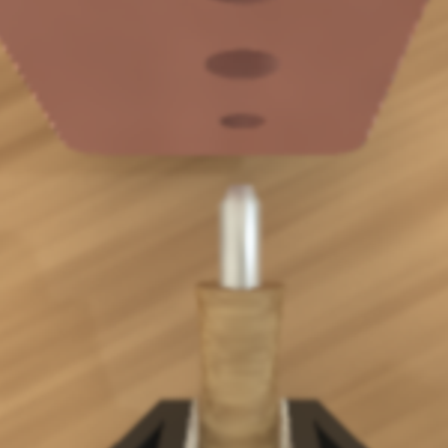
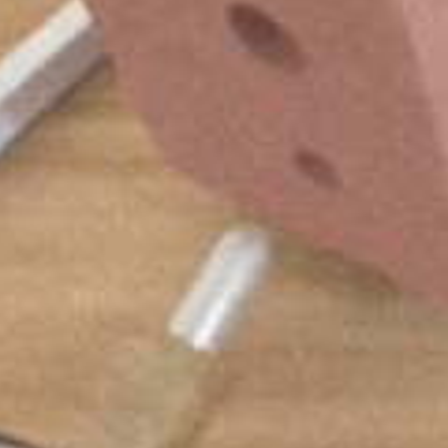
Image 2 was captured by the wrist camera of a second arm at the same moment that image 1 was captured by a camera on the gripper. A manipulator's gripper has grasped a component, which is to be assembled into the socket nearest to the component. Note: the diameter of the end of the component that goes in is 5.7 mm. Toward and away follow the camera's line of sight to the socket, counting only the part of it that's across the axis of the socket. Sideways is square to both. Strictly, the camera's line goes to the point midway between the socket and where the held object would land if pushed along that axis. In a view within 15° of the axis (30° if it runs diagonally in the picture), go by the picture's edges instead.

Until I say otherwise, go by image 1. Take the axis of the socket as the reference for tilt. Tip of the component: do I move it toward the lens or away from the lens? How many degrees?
Away from the lens, 17°
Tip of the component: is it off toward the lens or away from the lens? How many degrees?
Toward the lens, 17°
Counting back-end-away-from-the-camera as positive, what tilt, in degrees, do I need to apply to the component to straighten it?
-17 degrees
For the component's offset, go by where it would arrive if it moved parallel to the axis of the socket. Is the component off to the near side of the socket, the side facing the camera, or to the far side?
near
